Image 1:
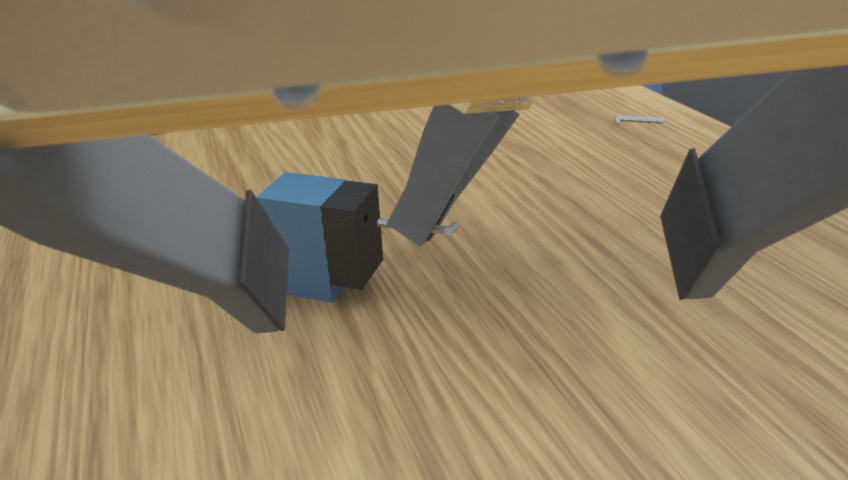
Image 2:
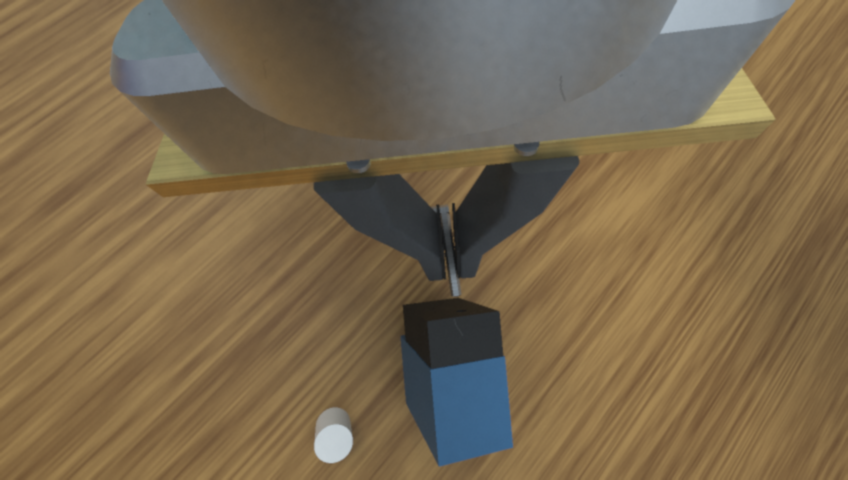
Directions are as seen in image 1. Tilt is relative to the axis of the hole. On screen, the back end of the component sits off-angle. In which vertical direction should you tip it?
Down

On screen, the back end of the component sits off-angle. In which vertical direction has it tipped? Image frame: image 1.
Up

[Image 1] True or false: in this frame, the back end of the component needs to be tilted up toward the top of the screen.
False

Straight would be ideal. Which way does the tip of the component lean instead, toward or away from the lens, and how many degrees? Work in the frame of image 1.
Toward the lens, 3°

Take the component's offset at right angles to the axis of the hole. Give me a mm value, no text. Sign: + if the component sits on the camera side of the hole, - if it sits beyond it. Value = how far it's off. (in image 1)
-2

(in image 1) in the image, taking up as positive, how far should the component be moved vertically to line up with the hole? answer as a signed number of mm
+1 mm

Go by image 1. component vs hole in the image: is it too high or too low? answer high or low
low

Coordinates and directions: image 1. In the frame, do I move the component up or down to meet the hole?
up
